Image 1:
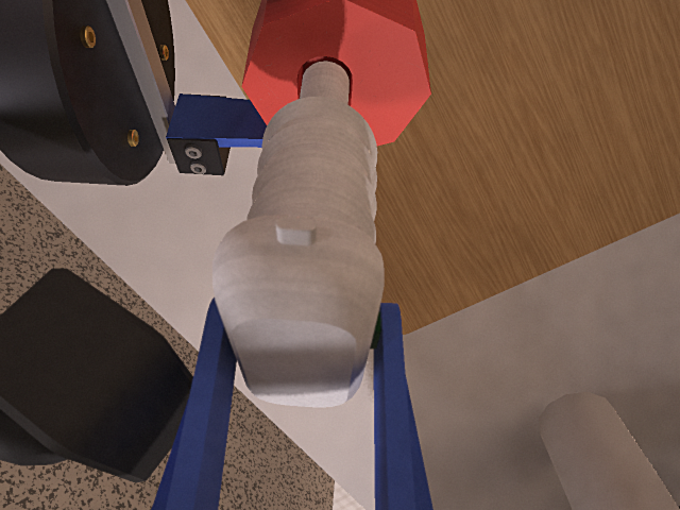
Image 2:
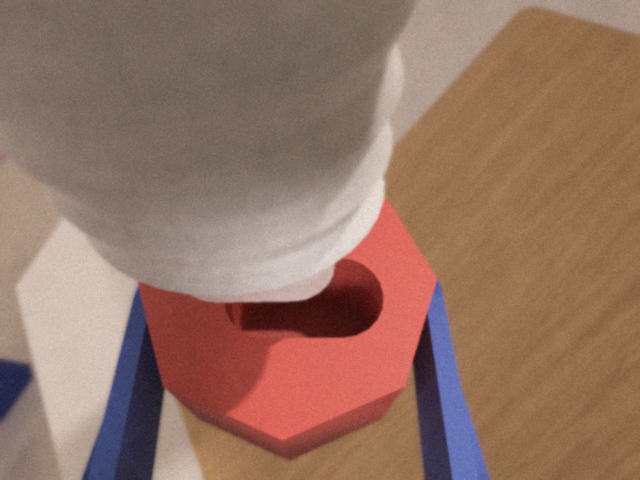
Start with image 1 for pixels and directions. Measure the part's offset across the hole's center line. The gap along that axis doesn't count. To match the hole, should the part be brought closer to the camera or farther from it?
Farther
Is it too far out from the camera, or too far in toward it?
Too far in toward the camera, 7 mm.
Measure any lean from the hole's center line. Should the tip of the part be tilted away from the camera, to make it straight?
No
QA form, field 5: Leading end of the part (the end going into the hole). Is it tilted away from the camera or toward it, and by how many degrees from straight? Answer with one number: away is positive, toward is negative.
2.5°
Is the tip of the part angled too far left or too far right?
Too far right
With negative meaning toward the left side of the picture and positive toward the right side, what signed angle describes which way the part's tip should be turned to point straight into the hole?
-2.0°
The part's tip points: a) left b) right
b
